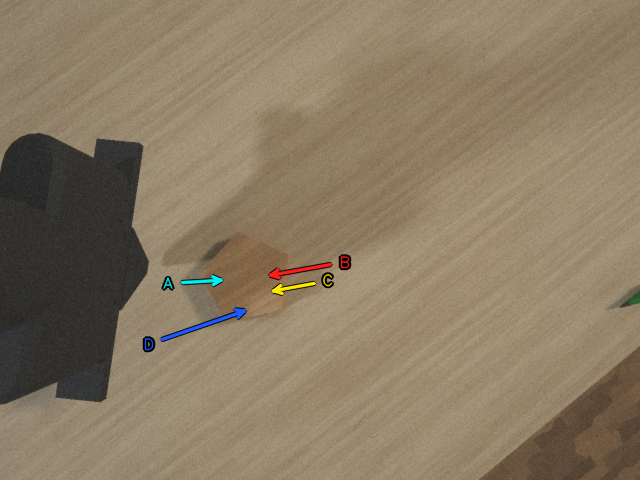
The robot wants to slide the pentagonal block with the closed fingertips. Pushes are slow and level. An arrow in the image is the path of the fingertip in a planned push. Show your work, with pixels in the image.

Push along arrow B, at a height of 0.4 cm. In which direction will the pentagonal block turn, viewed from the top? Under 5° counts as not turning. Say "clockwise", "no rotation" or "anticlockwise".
Center of mass: (249, 277)
Path: (330, 264) to (270, 275)
Looking along the push, its line passes 0.1 cm left of the center of mass.
That leaves almost no lever to turn it.
Answer: no rotation
